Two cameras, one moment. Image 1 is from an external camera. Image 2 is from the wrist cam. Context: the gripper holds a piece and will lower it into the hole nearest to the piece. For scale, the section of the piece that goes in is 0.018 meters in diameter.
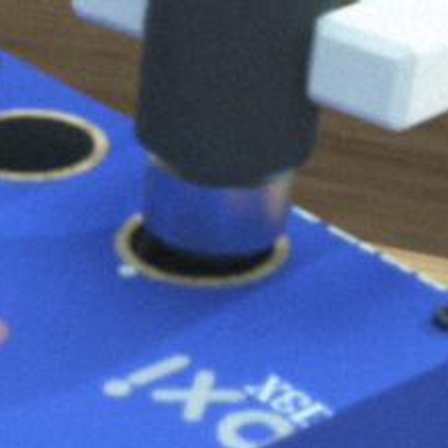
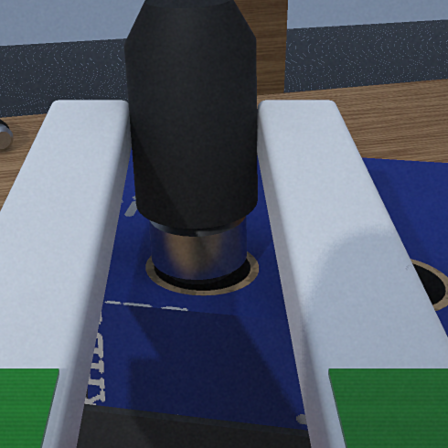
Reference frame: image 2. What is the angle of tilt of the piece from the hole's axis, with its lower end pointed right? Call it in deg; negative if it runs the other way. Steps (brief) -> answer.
Lower end at [199, 266]
30 mm back along its center line: [193, 117]
If it were straight, that would be at [200, 114]
The difference has a component of 7.6 px left
At about 5.71 px/mm, that's 7.6 / 5.71 = 1.3 mm
Its tail end leans asin(1.3 / 30) = 2° that way, so its lower end points right
So: 2

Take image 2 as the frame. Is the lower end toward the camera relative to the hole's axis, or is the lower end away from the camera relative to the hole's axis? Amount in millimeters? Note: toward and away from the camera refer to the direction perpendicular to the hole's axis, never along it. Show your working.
Image 2: lower end at [199, 266], hole at [202, 266]
Image 1: lower end at [210, 238], hole at [201, 243]
Let g be the gap along the axis, d the offset away from image 2's camera, and s the offset to the right in image 2
s ≈ -0.5 mm
In image 2 it looks 0.0 mm out along the axis: 0.88 g + 0.48 d = 0.0
In image 1 it looks 0.7 mm out along the axis: 0.88 g - 0.37 d + 0.29 s = 0.7
Solving: g = 0.5 mm, d = -1.0 mm
So: 1.0 mm toward

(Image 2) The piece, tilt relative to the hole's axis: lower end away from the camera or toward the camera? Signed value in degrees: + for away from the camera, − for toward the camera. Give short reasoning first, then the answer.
Lower end at [199, 266]
30 mm back along its center line: [193, 117]
If it were straight, that would be at [200, 114]
The difference has a component of 2.3 px toward the camera
At about 1.68 px/mm, that's 2.3 / 1.68 = 1.4 mm
Its tail end leans asin(1.4 / 30) = 3° that way, so its lower end points away from the camera
So: 3

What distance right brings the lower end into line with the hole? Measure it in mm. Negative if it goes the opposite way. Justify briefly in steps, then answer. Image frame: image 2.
Lower end at [199, 266], hole at [202, 266]
Gap along the axis ≈ 0.5 mm
Pushed straight in, it lands at [199, 268]
Its miss has a component of 2.6 px left
Scale that way ≈ 5.26 px/mm
Offset = 2.6 / 5.26 = 0.5 mm
So: 0.5
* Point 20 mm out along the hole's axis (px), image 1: [210, 95]
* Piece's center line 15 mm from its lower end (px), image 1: [225, 128]
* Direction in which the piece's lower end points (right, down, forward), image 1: [-0.05, 0.82, 0.57]
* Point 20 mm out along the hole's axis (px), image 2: [203, 168]
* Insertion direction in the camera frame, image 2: [0.00, 0.95, 0.33]
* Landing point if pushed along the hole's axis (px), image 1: [210, 241]

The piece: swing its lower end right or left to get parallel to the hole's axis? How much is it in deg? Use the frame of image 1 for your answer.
4° right
